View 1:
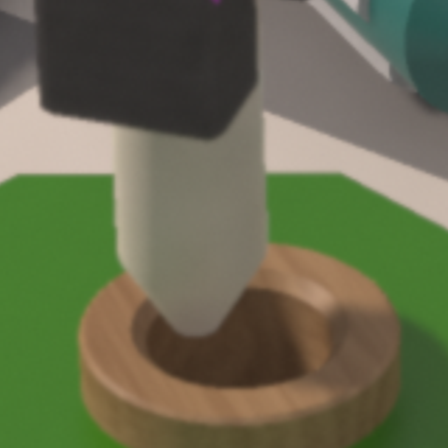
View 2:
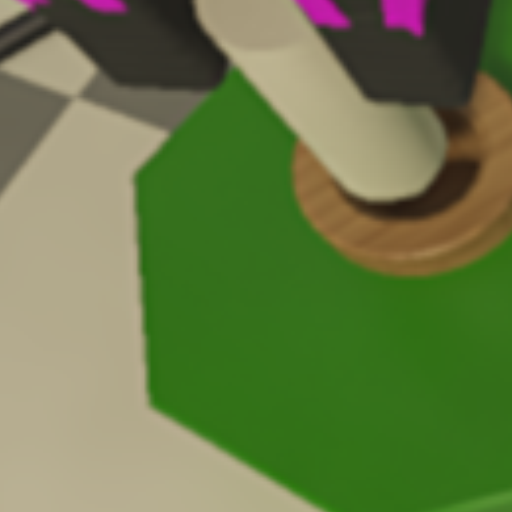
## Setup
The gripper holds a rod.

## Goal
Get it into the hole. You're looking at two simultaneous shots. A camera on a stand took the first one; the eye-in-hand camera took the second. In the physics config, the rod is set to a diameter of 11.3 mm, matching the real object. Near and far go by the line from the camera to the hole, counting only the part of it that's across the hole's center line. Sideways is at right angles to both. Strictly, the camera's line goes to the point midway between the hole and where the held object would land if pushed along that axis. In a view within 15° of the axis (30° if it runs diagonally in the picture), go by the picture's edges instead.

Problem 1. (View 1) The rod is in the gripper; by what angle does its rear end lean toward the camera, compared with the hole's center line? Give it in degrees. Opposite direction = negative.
-0.2
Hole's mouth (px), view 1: (239, 326)
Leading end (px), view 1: (196, 323)
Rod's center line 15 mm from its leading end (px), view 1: (189, 156)
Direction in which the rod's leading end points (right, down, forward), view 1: [0.04, 0.86, 0.51]
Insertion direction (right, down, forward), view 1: [0.03, 0.86, 0.51]
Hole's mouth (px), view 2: (410, 153)
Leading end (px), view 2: (411, 179)
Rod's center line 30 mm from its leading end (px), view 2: (288, 16)
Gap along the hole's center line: 0.2 mm
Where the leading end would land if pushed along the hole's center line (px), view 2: (412, 180)
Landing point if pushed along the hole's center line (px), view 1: (196, 325)
